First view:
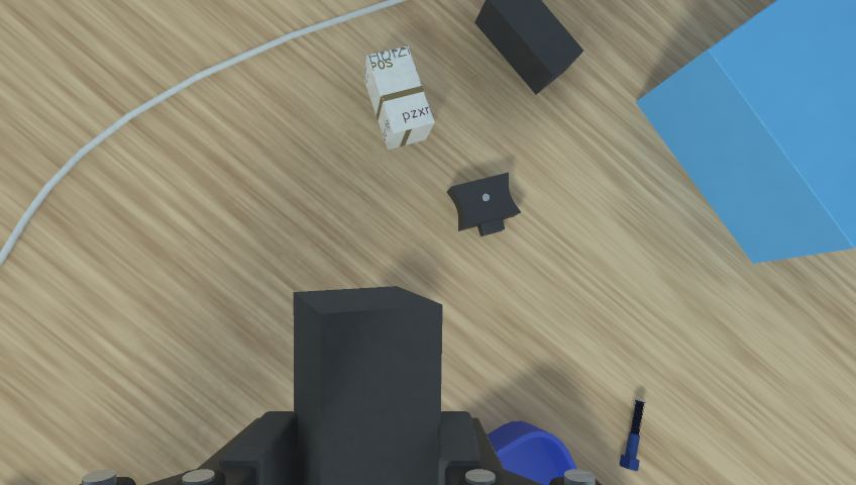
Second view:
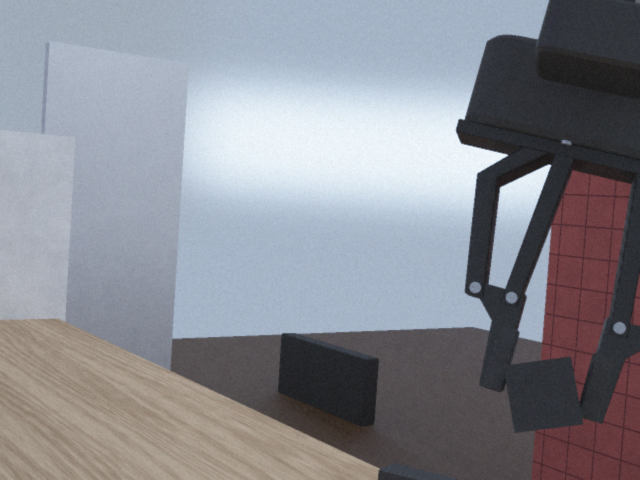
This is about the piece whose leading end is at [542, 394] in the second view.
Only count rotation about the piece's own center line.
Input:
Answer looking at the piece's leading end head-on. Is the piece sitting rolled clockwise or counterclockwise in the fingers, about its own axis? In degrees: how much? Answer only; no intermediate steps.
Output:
Counterclockwise, 25°

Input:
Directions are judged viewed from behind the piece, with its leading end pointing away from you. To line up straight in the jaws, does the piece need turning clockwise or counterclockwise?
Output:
Counterclockwise

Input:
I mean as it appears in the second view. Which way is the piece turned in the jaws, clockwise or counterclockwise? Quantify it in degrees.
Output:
Counterclockwise, 25°
